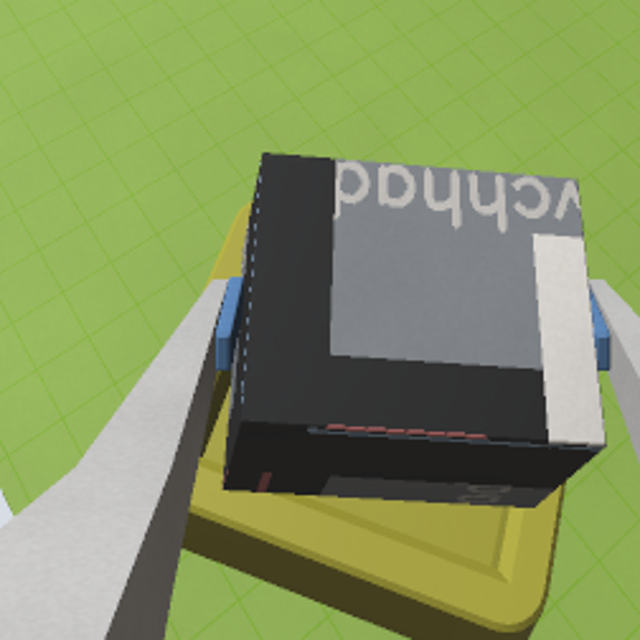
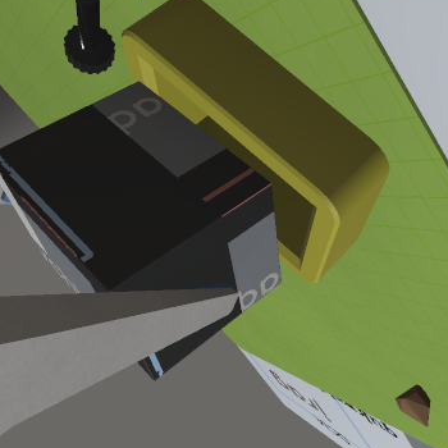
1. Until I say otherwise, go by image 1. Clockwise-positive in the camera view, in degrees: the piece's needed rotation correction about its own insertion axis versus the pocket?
17°
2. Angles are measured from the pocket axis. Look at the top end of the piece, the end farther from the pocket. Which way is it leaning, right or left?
Right
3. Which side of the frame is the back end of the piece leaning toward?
Right
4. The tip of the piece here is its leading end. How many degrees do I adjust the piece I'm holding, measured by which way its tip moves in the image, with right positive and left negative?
6°
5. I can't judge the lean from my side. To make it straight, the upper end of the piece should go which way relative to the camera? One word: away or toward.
away
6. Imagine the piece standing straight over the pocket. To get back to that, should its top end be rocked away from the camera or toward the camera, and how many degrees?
Away from the camera, 7 degrees.
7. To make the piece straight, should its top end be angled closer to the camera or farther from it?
It should be angled farther from the camera.
